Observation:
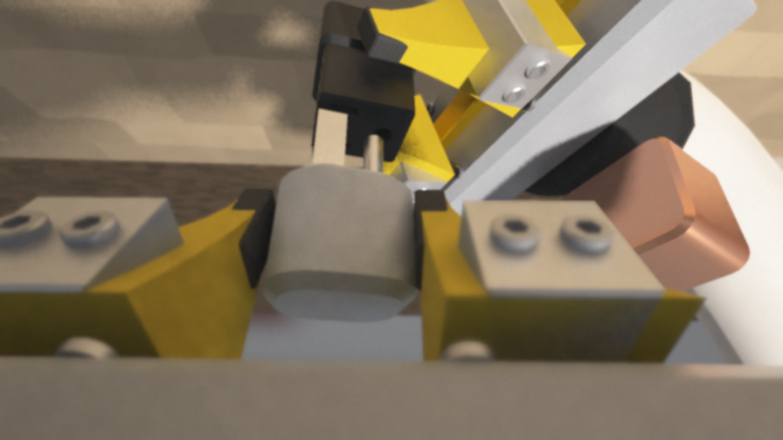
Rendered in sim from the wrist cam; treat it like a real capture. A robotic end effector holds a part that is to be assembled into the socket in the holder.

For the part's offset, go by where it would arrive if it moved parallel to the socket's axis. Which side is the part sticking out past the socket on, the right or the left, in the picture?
left

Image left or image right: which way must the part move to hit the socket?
Image right

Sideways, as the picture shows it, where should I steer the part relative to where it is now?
Further right

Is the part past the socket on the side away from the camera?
No

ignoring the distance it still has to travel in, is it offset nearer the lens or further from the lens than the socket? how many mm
nearer the lens, 3.8 mm
